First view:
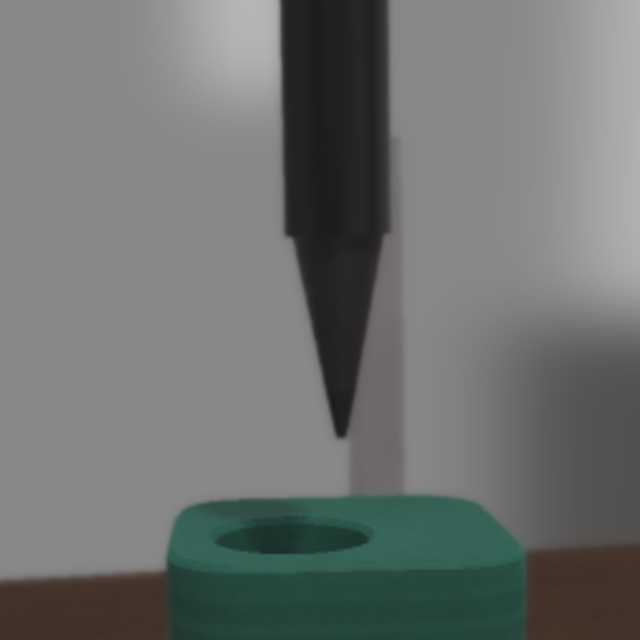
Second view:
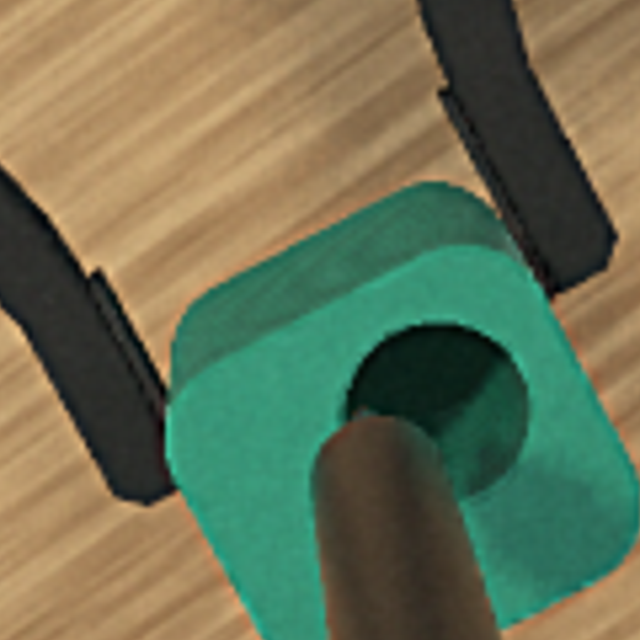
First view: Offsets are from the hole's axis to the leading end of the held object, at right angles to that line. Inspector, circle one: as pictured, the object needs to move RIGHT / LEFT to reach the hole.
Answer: Left
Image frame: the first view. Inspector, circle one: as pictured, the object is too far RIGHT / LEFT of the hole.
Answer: Right
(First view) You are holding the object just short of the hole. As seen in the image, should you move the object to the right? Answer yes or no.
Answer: No
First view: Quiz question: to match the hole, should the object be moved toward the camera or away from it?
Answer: Away from it
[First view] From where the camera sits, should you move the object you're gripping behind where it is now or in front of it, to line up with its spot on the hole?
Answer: Behind
